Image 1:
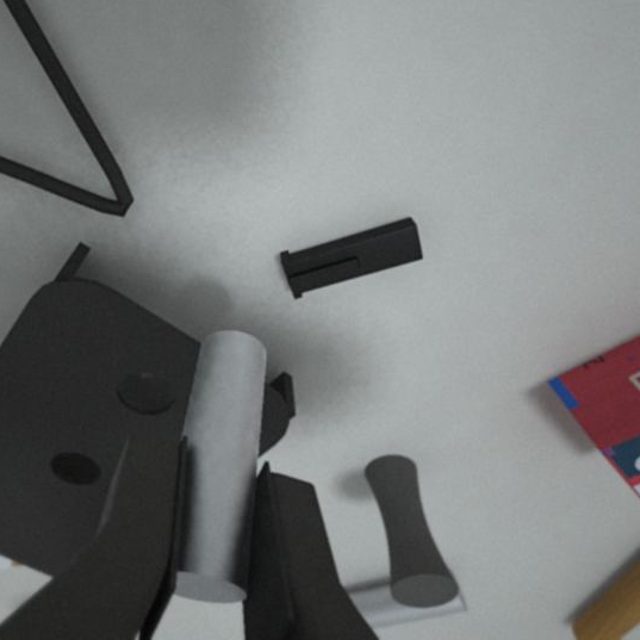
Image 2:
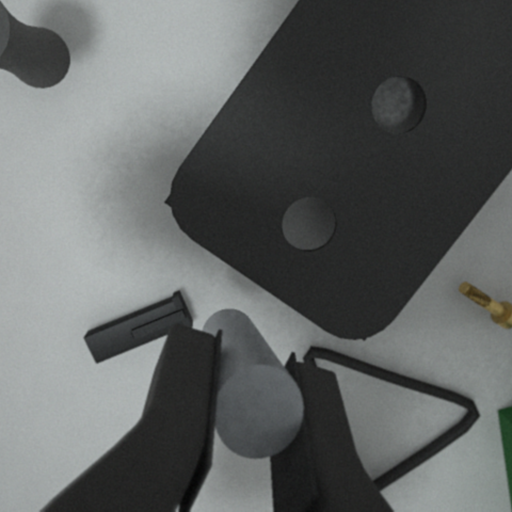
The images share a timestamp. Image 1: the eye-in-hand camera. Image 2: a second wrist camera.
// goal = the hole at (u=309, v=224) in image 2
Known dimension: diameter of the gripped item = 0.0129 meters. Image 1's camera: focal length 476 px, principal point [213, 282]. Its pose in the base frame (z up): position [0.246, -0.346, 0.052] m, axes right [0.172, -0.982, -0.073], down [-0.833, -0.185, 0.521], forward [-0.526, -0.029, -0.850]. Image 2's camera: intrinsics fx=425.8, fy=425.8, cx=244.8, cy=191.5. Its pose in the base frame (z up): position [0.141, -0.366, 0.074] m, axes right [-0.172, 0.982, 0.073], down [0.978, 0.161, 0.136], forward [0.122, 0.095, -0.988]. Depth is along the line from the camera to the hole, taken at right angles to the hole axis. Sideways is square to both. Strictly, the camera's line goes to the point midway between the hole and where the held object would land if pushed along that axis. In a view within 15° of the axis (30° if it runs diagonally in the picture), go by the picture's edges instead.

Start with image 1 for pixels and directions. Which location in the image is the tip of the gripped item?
[233, 352]
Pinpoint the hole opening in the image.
[145, 394]
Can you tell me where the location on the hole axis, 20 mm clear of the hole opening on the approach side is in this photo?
[127, 463]
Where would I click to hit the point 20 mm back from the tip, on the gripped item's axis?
[219, 447]
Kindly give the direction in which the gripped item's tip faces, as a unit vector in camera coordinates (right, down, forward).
[0.15, -0.68, 0.72]
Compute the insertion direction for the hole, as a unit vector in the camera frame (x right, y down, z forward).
[0.07, -0.52, 0.85]
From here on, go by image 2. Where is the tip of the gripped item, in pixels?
[228, 336]
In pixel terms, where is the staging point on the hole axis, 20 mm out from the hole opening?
[330, 244]
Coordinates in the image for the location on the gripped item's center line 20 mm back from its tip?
[240, 364]
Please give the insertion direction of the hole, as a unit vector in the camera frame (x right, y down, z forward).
[-0.07, -0.14, 0.99]
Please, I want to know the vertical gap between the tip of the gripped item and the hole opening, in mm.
11.3
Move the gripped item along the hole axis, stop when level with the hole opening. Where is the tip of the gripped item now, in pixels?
[227, 316]
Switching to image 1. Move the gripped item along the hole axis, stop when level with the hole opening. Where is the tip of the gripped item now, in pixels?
[235, 318]
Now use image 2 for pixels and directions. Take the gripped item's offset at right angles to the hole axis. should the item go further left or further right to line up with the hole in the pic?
further right
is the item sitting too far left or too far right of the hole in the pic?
too far left
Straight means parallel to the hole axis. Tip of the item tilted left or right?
Left
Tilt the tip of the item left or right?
Right
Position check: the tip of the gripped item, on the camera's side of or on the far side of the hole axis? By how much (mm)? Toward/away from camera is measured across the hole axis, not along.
14.7 mm to the far side
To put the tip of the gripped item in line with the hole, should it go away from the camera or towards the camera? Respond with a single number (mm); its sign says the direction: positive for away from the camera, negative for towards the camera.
-14.7
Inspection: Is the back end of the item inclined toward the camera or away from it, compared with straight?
The back end is inclined 10° toward the camera.
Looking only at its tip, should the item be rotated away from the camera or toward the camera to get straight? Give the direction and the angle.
Toward the camera, 10°
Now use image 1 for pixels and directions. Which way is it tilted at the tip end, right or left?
right
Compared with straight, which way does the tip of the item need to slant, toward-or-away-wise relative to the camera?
Away from the camera
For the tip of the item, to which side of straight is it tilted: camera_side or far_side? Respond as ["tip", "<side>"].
["tip", "camera_side"]
